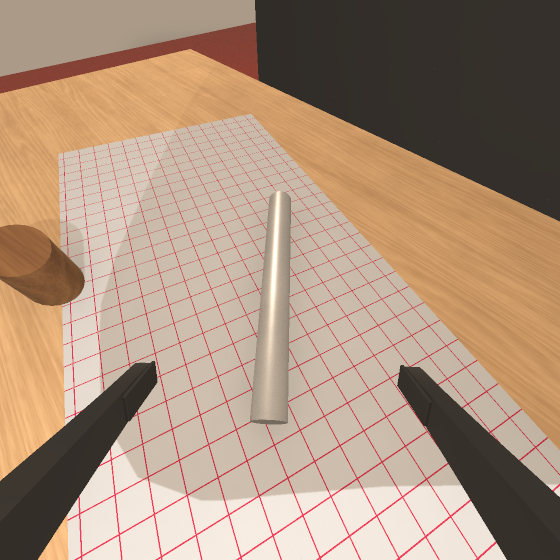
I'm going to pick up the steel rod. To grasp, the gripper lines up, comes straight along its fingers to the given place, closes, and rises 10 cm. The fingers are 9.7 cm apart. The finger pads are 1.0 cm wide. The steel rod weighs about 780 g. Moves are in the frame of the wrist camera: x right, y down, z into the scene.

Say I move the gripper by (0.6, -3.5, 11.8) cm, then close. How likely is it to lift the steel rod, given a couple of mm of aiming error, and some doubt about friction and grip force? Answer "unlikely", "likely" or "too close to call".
likely

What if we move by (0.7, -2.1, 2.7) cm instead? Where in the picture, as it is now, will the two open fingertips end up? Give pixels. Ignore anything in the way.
(196, 311) and (389, 314)

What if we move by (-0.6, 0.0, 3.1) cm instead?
(174, 350) and (360, 353)
